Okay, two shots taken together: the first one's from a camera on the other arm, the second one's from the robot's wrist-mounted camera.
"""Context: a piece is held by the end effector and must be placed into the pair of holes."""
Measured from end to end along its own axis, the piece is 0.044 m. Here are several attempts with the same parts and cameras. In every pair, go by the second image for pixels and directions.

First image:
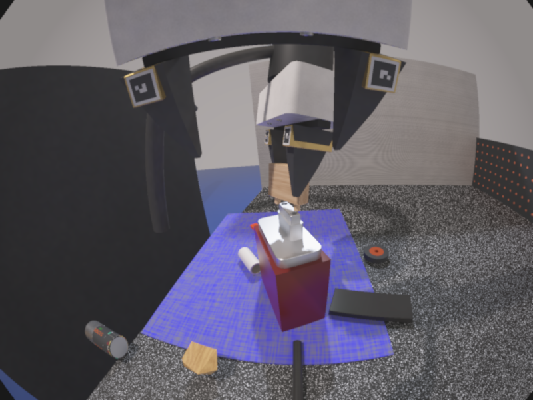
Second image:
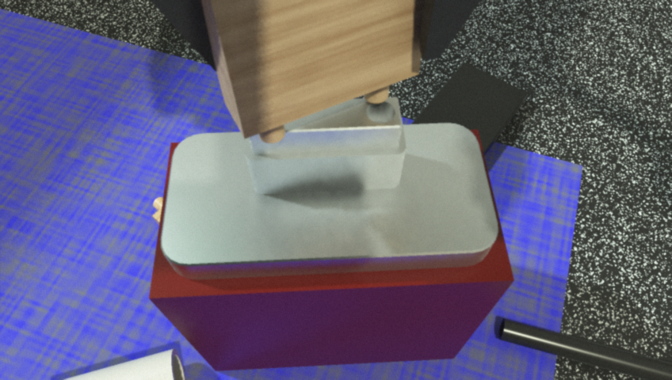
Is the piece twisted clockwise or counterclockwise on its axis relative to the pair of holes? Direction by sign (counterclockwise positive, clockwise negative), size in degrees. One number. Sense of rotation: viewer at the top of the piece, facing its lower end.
24.3
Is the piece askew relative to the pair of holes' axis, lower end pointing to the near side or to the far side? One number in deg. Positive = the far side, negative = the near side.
-7.0
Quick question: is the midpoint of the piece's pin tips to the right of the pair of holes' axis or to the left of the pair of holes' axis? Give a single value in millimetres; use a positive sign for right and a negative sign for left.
0
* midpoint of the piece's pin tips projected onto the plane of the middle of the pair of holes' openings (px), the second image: (325, 120)
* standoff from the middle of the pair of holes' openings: 2 mm

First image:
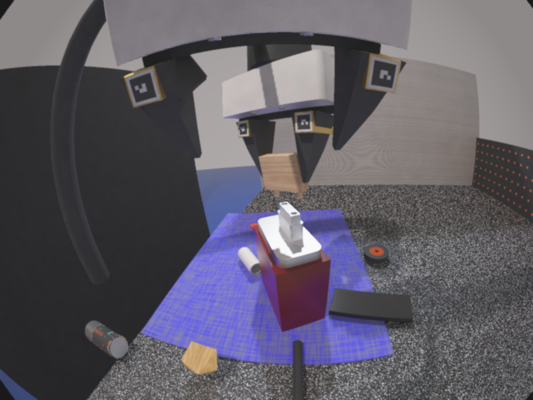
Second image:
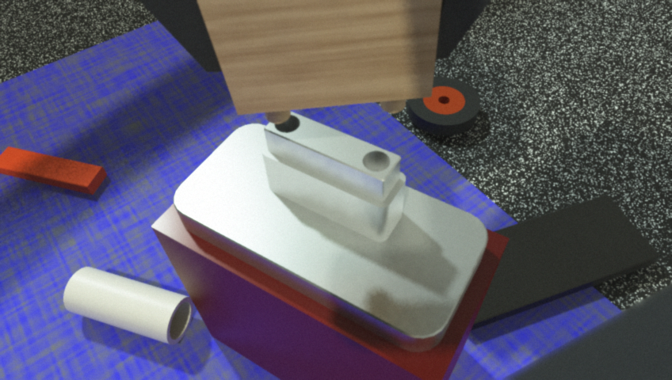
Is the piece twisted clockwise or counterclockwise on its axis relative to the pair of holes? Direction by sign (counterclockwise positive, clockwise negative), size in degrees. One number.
33.9
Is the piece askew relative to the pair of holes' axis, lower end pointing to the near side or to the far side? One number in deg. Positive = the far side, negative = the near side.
5.0
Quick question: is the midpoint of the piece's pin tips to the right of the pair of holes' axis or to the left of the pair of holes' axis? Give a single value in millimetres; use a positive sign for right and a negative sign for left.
2
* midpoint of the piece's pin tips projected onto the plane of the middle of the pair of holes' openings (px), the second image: (337, 148)
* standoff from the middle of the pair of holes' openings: 14 mm

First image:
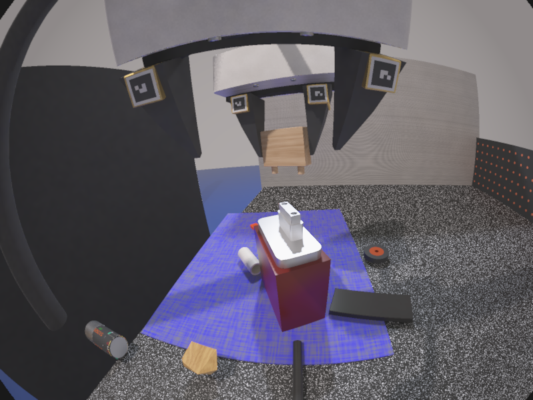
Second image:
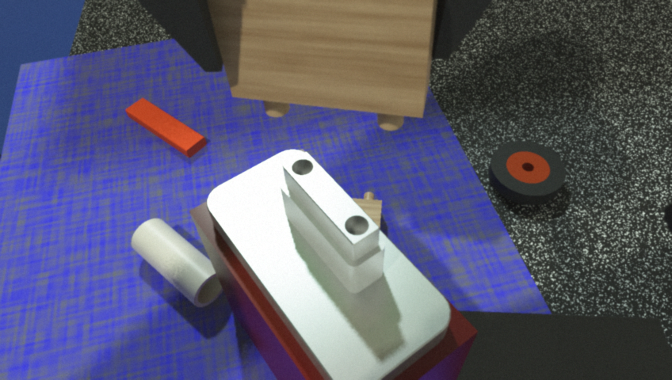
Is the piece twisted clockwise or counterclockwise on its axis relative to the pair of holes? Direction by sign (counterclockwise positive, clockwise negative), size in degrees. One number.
40.8
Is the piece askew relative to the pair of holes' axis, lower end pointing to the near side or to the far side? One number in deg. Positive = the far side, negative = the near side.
-1.8
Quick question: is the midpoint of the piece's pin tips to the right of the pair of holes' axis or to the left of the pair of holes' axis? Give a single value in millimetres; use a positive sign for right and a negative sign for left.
3
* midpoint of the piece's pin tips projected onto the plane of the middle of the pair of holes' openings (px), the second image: (337, 205)
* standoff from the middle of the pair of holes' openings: 39 mm

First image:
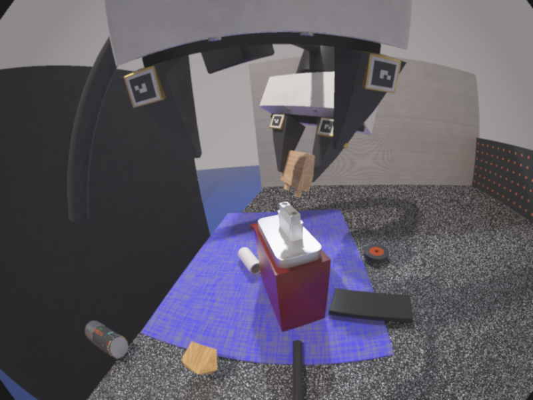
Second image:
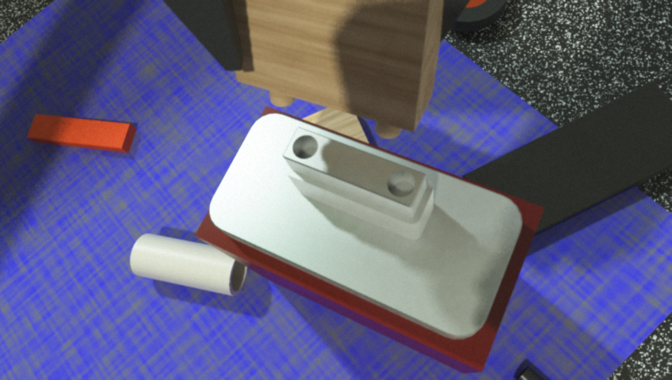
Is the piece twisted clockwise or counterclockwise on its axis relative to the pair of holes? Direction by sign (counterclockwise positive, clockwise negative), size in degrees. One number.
3.2
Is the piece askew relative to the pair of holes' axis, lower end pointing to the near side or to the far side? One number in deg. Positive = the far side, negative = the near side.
-15.5
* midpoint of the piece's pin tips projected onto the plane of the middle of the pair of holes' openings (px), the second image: (342, 139)
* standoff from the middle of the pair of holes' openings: 15 mm

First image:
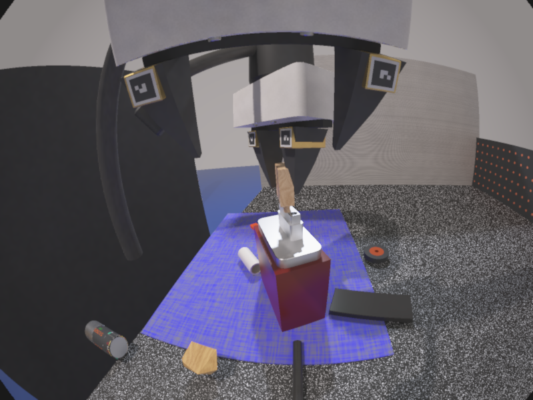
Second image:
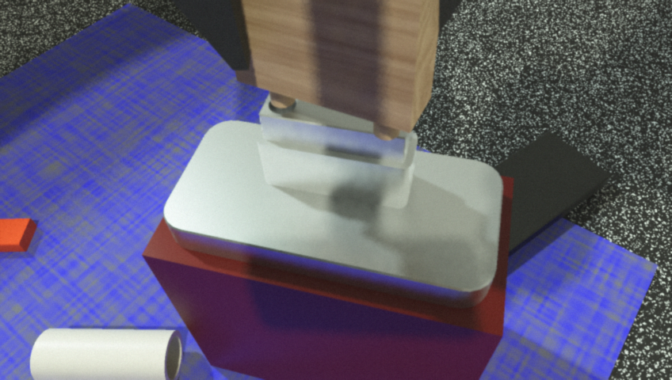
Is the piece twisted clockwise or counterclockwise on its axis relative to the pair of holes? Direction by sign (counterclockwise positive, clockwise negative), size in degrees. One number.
-12.0
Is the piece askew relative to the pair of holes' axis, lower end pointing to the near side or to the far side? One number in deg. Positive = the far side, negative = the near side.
-1.7
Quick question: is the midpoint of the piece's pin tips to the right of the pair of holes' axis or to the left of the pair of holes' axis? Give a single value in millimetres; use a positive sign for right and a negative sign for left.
-1
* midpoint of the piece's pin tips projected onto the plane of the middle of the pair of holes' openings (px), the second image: (333, 123)
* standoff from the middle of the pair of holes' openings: 3 mm
